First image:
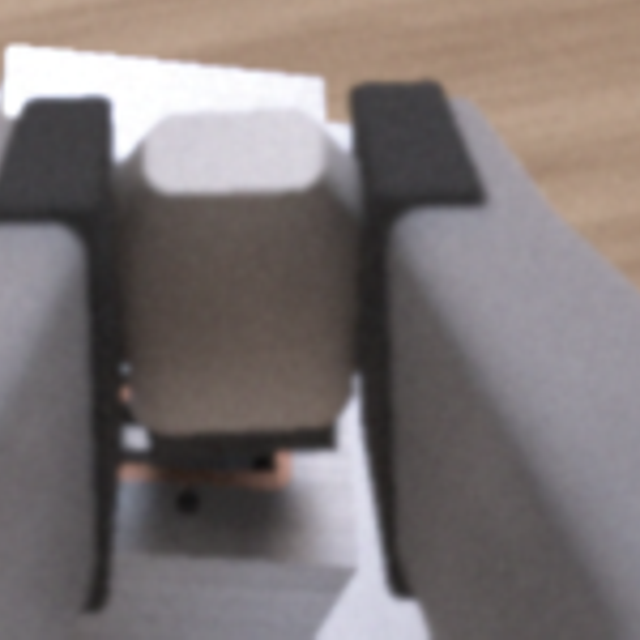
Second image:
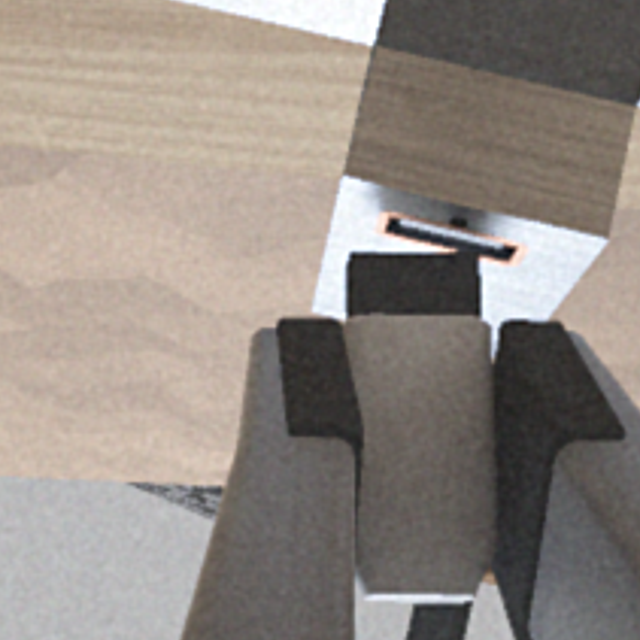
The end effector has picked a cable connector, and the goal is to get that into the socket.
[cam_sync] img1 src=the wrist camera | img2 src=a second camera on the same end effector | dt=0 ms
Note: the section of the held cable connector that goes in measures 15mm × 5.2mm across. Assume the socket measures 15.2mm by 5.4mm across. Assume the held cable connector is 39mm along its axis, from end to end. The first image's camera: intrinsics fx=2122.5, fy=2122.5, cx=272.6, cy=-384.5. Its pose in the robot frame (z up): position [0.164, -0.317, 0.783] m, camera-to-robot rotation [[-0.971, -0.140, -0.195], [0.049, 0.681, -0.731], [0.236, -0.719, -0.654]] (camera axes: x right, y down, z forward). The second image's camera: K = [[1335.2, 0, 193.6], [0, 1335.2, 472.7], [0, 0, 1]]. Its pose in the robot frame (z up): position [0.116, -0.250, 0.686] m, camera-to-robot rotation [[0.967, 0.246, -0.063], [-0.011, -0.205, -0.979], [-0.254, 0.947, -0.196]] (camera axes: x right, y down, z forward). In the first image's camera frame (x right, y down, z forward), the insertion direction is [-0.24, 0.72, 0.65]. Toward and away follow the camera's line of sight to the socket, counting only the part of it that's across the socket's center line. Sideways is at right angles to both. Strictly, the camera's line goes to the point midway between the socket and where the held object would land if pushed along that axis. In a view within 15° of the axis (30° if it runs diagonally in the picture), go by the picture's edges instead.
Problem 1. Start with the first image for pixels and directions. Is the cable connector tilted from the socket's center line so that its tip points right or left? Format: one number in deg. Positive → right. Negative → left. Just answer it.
13

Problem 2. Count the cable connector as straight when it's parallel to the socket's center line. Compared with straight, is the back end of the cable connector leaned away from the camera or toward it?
Toward the camera

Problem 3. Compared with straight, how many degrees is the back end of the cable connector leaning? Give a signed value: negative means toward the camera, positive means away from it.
-6°
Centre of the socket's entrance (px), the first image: [185, 436]
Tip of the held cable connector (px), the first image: [242, 426]
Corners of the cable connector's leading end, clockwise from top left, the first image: [147, 399], [334, 391], [339, 453], [147, 462]
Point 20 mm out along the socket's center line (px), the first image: [241, 310]
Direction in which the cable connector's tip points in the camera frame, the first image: [0.01, 0.73, 0.68]
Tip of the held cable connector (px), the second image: [411, 258]
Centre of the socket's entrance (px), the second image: [450, 239]
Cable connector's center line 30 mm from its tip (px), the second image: [417, 515]
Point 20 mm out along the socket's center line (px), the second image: [411, 401]
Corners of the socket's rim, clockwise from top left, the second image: [389, 215], [519, 246], [509, 263], [383, 233]
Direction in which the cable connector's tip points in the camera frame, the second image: [0.01, -0.98, 0.20]
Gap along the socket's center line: 0.004 m
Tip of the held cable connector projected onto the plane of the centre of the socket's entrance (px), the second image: [418, 229]
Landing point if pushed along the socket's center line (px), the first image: [232, 447]
